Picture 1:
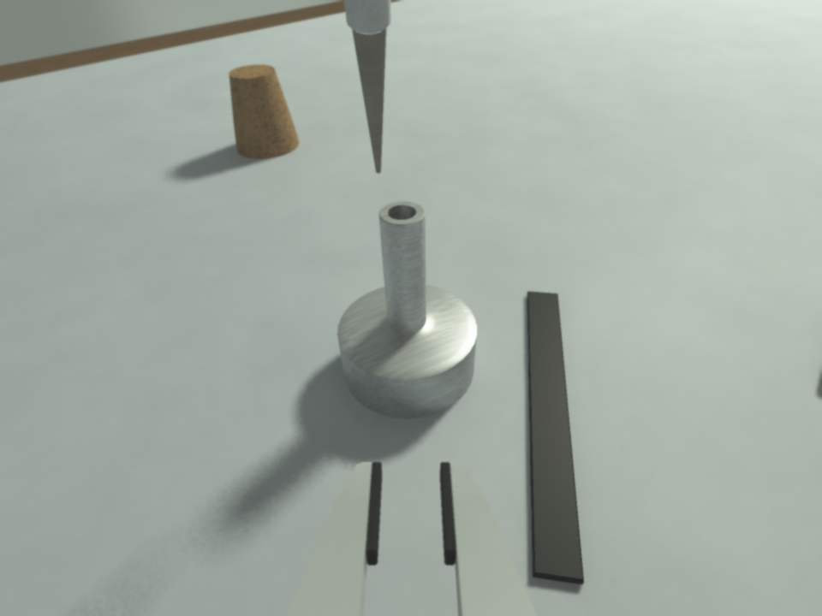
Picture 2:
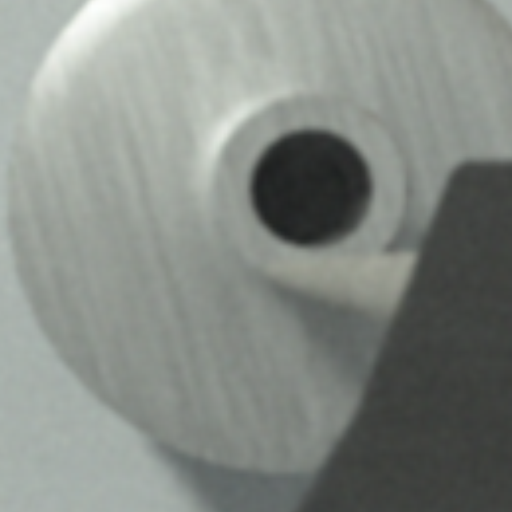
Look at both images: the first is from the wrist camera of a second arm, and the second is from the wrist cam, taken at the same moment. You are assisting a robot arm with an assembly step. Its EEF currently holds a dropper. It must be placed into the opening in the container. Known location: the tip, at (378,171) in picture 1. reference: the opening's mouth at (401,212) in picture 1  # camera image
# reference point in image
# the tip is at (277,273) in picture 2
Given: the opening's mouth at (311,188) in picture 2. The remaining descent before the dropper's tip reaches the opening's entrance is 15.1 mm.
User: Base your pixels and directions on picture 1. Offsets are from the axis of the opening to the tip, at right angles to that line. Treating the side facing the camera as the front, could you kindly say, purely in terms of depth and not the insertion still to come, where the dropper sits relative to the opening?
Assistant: Behind it
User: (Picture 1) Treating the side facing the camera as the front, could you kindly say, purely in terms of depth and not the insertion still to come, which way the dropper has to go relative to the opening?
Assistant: Toward the front
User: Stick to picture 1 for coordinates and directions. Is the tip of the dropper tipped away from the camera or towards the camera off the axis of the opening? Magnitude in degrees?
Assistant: 19° away
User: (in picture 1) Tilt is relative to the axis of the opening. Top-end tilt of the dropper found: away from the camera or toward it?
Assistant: The top end is tilted 19° toward the camera.
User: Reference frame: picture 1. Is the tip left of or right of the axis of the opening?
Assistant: Left
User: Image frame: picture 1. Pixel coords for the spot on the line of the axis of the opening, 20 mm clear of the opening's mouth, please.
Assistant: (399,158)
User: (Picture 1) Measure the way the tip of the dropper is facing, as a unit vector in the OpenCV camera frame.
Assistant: [-0.01, 0.50, 0.87]
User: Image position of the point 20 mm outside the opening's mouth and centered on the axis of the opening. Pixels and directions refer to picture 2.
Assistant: (317,184)
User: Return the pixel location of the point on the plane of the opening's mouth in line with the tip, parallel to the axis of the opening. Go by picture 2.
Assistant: (275,270)
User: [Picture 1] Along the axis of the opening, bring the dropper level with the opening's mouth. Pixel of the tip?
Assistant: (381,210)
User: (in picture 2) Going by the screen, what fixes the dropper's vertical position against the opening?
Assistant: Bring it higher
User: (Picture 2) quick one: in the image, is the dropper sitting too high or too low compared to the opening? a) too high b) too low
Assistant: b
